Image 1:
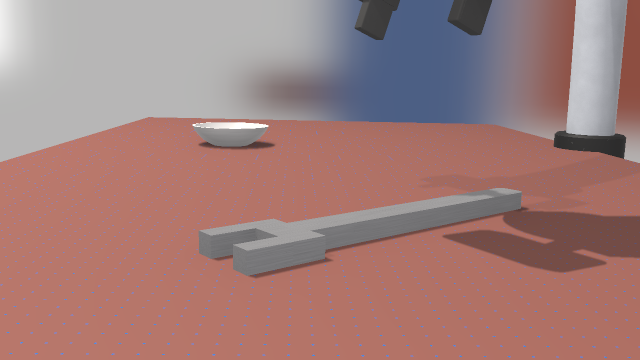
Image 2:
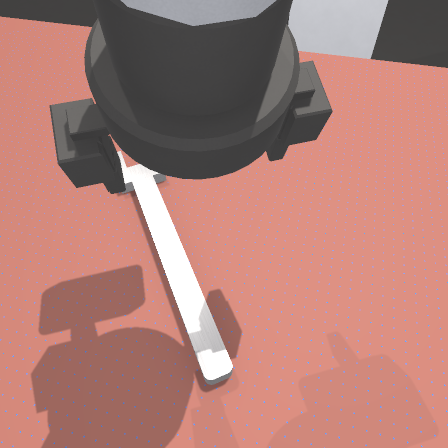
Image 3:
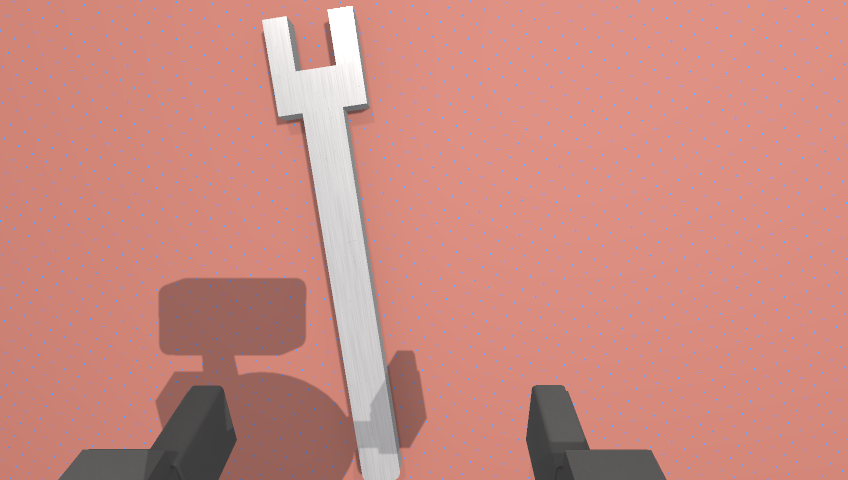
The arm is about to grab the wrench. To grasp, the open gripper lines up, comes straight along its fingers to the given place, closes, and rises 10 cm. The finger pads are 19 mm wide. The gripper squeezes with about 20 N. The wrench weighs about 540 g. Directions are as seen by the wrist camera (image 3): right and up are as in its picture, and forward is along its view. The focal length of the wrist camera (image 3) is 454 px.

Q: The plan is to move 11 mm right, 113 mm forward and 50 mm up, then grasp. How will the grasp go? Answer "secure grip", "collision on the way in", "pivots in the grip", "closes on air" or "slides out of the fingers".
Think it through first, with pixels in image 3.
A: Open fingertips: (342, 238) and (500, 237)
Their height above the table: 3 mm
Way in: a finger hits the wrench at (328, 266).
Answer: collision on the way in
